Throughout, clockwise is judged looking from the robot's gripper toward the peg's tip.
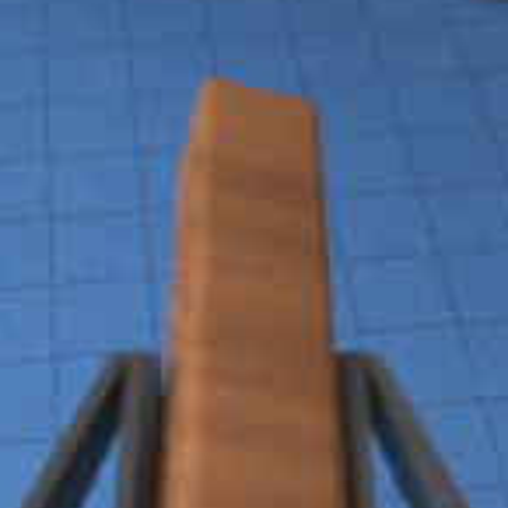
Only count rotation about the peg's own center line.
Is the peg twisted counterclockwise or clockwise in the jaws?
clockwise
